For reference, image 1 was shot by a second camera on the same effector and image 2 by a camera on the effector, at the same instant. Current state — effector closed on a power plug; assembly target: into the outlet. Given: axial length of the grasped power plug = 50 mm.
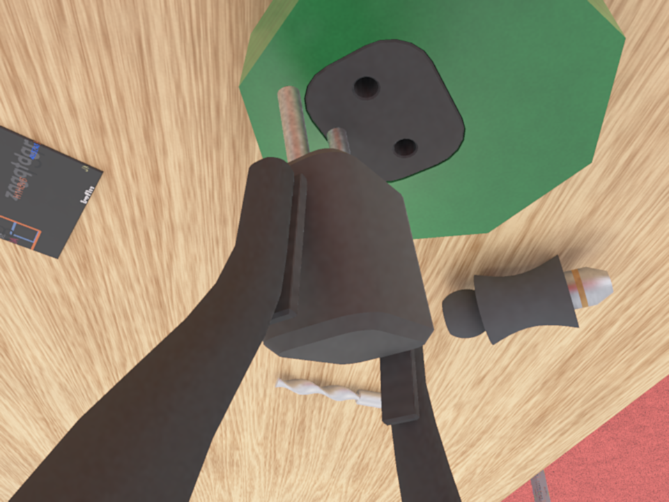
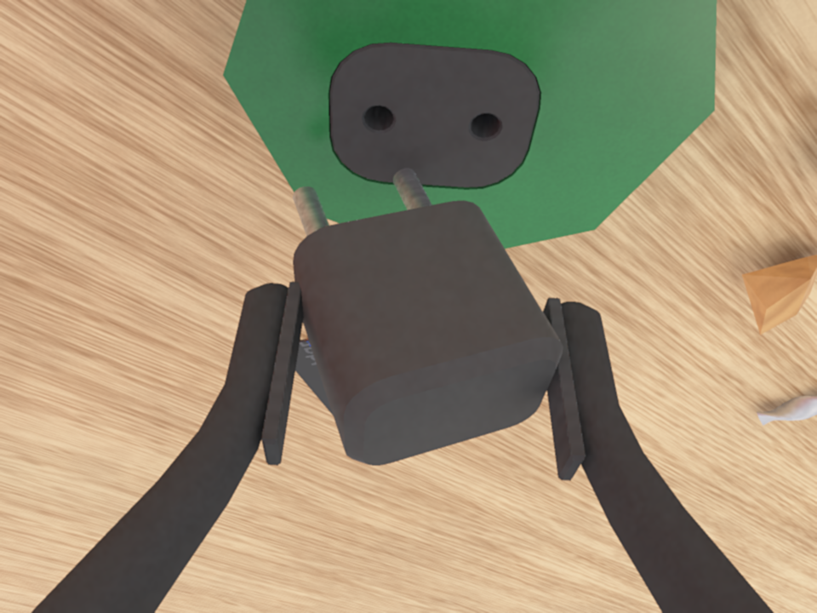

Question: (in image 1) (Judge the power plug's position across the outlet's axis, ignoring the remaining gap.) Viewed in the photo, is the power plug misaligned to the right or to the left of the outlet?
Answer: Left
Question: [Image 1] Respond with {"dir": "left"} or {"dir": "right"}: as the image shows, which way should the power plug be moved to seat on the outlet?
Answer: {"dir": "right"}
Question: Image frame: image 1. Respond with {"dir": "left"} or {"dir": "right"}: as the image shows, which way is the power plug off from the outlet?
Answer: {"dir": "left"}
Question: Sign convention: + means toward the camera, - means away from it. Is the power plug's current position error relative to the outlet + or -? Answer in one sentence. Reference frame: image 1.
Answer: The error is +.
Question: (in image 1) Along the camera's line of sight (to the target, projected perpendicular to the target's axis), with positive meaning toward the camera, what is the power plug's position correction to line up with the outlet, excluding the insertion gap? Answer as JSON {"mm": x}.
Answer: {"mm": -6}
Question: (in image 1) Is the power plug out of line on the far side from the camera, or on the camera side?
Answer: On the camera side, 6 mm.
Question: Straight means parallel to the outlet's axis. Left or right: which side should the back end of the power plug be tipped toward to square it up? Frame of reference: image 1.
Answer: Left
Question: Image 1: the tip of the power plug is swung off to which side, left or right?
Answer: left
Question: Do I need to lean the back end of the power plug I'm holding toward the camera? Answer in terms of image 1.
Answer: Yes.
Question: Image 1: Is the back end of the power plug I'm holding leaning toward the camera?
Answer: No.
